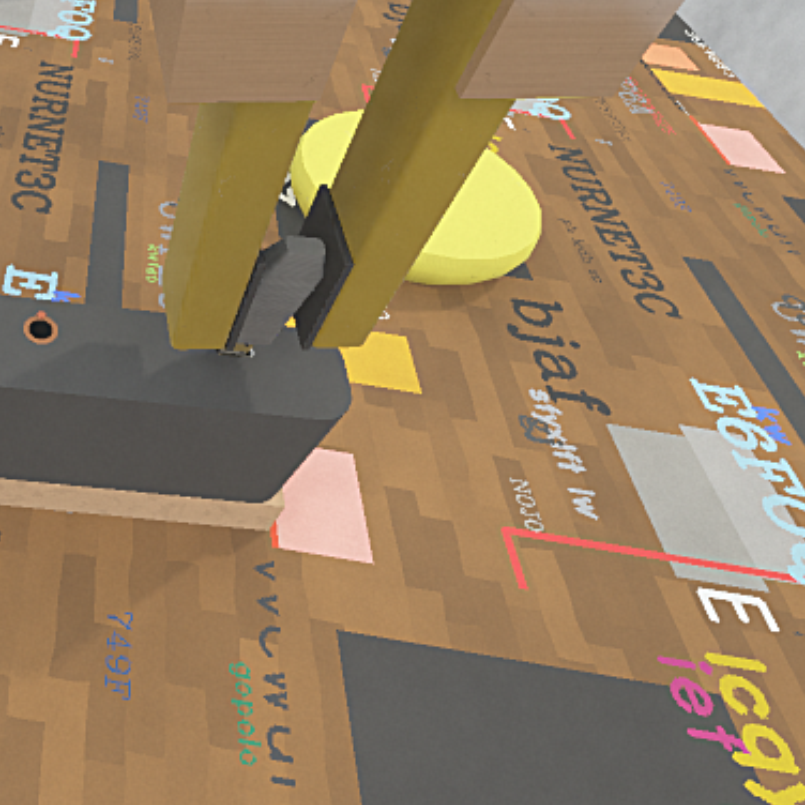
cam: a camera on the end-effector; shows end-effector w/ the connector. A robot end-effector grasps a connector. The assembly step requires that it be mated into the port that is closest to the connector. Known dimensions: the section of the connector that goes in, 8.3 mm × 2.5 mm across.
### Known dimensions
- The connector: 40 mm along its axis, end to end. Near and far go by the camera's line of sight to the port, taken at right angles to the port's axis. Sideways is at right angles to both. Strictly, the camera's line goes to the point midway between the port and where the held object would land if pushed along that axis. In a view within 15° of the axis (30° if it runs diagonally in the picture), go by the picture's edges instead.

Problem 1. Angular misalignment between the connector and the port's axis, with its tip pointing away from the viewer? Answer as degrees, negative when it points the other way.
3
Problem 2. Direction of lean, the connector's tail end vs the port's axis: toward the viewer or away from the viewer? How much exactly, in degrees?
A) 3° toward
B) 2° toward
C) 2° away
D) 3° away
A
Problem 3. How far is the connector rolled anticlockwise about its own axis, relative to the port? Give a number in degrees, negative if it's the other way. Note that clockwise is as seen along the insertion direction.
3
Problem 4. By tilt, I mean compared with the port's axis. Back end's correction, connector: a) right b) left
b
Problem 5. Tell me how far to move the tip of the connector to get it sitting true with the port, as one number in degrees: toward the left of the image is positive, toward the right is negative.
-4°
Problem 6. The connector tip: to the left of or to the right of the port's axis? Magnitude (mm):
left, 0.5 mm
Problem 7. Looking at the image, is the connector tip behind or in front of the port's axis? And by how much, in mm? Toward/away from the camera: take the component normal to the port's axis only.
in front, 0.3 mm
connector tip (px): (233, 346)
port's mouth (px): (234, 350)
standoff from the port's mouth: 1.4 mm
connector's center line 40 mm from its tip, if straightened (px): (296, 232)
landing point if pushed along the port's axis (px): (231, 350)
